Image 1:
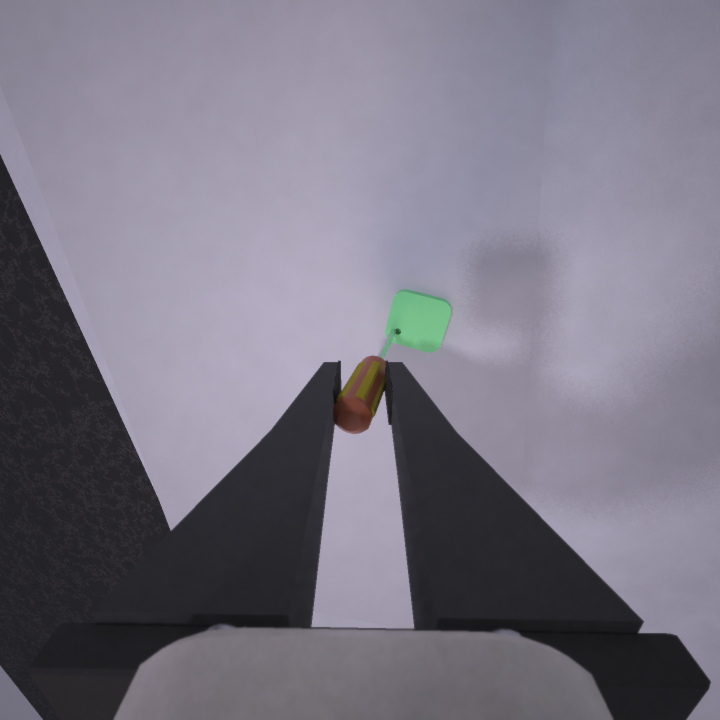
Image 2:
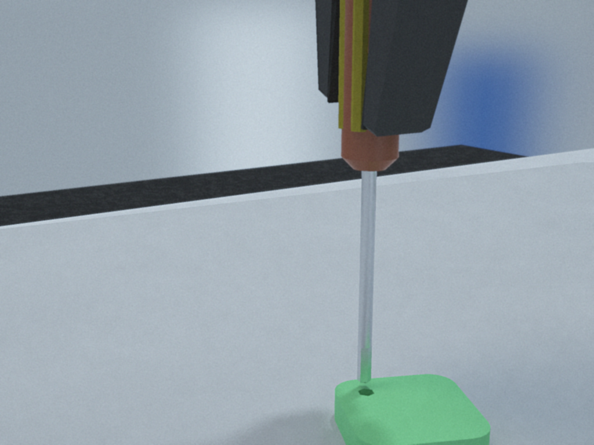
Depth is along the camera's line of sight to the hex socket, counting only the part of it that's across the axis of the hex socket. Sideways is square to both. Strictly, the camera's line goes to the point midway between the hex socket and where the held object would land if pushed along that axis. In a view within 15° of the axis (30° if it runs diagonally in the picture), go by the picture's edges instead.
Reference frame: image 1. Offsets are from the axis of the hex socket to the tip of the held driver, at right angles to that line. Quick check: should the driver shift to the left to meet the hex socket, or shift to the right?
It should shift to the right.
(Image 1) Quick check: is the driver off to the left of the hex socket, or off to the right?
It's off to the left.
